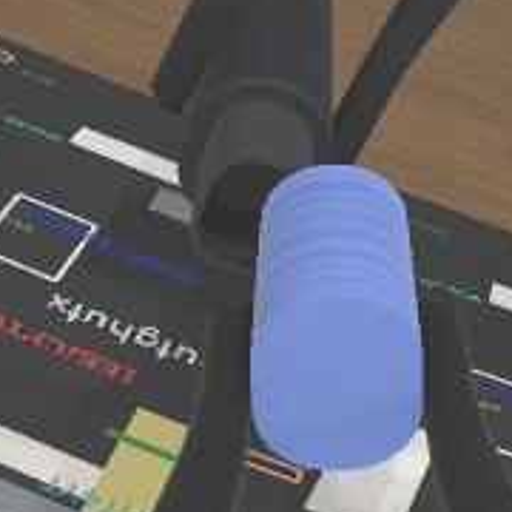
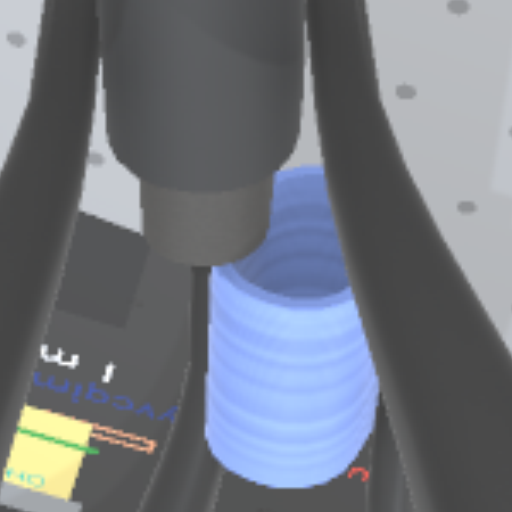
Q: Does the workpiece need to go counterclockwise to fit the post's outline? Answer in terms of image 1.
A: No

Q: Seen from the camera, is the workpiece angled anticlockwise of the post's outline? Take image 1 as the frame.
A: Yes

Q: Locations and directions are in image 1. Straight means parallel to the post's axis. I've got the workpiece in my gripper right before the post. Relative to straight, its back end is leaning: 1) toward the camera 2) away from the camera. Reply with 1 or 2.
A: 1

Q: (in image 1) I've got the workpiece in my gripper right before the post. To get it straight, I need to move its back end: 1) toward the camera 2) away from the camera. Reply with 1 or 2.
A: 2

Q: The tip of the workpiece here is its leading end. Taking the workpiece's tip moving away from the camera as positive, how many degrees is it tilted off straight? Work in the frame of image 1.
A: 5°

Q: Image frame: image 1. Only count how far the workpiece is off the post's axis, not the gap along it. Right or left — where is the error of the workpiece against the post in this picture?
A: Right

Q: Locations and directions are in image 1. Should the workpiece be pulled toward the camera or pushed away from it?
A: pulled

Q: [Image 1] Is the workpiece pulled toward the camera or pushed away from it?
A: pushed

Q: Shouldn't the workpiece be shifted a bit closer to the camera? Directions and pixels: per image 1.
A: Yes
